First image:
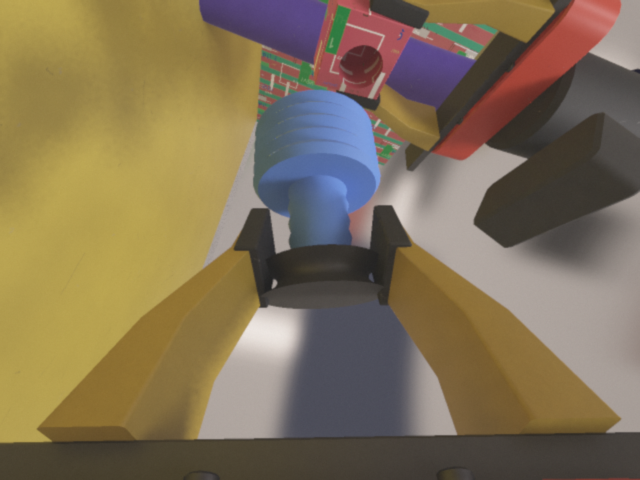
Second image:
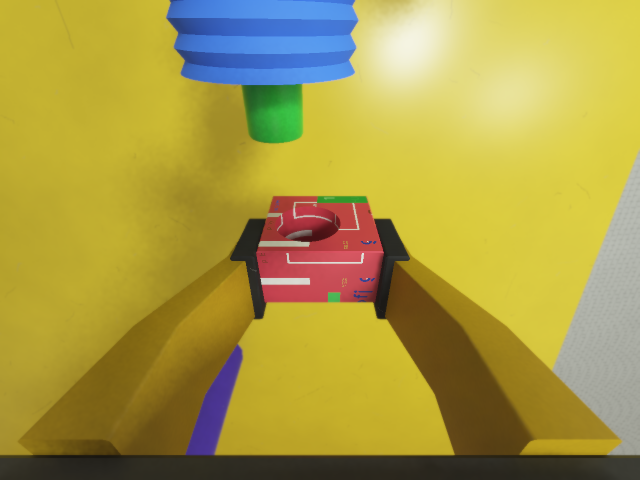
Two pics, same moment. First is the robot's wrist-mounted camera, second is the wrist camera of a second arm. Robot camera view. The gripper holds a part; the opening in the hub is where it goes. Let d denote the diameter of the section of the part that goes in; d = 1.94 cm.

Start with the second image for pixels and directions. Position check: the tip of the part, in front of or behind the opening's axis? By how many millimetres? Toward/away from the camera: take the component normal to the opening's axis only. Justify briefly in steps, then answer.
The second image: leading end at x=276, y=134, opening at x=307, y=222
The first image: leading end at x=312, y=110, opening at x=360, y=68
Let g be the gap along the axis, d the offset away from the second image's camera, and s the offset to the right in the second image
s ≈ -8.9 mm
In the second image it looks 31.4 mm out along the axis: 0.84 g + 0.54 d + 0.03 s = 31.4
In the first image it looks -24.8 mm across the axis (right is positive): -0.92 d + 0.4 s = -24.8
Solving: g = 22.9 mm, d = 23.1 mm
So: Behind, 23.1 mm
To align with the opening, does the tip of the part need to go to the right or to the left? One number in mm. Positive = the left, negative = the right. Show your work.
Leading end at x=276, y=134, opening at x=307, y=222
Gap along the axis ≈ 22.8 mm
Pushed straight in, it lands at x=281, y=192
Its miss has a component of 24.0 px to the left
Scale that way ≈ 2.71 px/mm
Offset = 24.0 / 2.71 = 8.9 mm
So: -8.9
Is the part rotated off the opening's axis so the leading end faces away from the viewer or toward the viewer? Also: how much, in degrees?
Away, 2°
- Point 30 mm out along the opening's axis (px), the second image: x=305, y=129
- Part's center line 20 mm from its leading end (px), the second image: x=270, y=68
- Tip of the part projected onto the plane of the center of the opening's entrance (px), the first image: x=311, y=78
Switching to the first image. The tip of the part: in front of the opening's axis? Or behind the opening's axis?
Behind
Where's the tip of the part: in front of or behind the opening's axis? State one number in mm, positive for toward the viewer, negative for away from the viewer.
-2.2
